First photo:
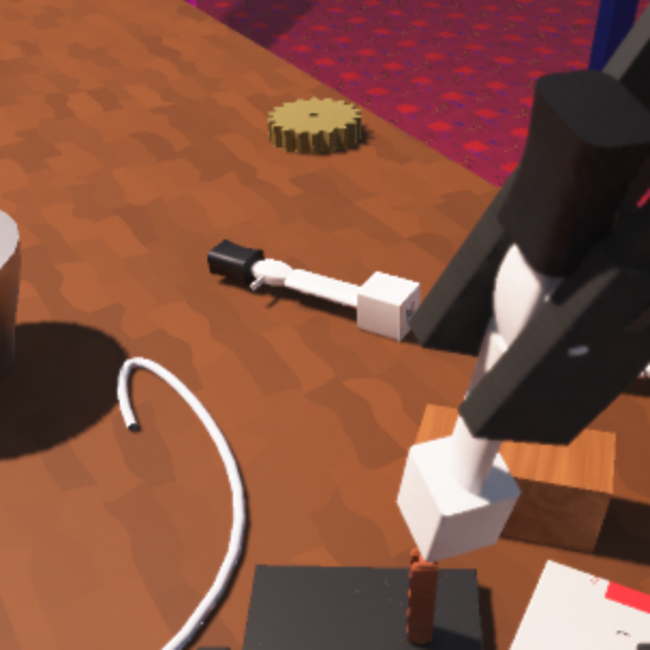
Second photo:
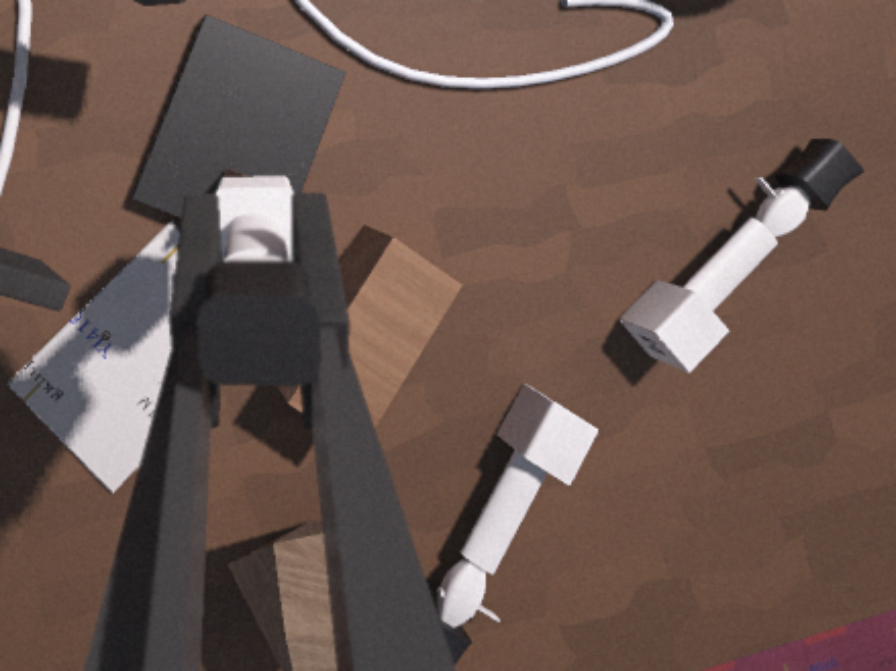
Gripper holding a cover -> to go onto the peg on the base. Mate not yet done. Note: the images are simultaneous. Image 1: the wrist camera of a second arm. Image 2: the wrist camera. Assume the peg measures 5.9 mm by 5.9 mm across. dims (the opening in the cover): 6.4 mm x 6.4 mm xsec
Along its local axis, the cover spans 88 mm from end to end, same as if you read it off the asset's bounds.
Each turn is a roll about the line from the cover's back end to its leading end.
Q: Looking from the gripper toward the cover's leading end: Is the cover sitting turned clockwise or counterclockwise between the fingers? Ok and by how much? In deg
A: 0°
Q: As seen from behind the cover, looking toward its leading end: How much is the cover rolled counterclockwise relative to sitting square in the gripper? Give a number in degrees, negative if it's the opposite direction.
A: 0
